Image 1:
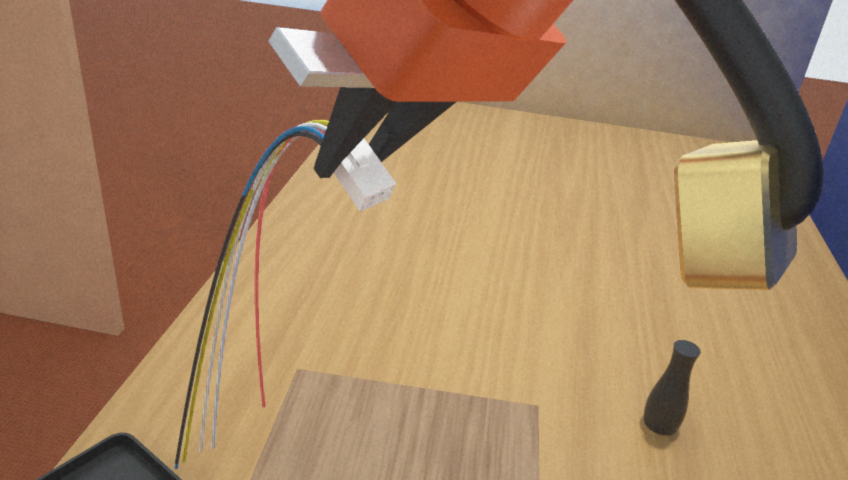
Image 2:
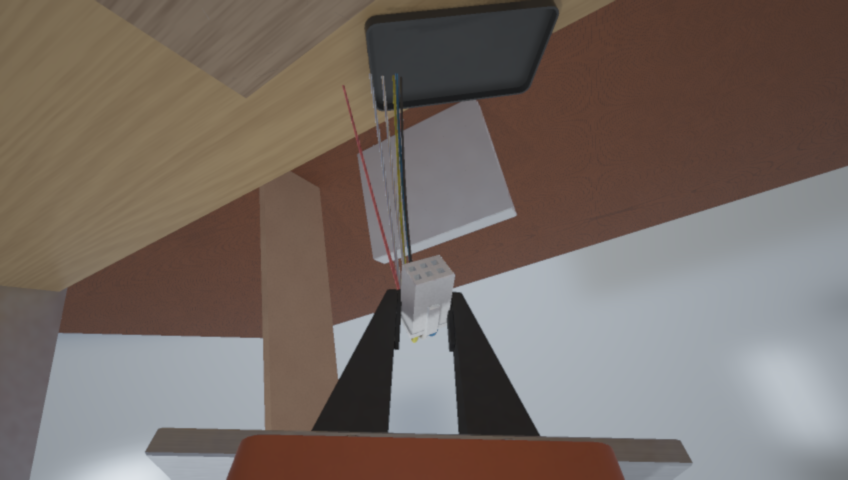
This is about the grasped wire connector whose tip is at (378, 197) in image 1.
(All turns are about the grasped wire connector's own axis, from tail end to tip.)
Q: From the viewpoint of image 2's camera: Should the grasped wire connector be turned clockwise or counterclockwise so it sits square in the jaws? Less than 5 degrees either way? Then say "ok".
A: Clockwise

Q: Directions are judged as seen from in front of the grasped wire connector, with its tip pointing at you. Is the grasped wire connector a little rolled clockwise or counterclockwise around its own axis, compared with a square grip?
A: Counterclockwise
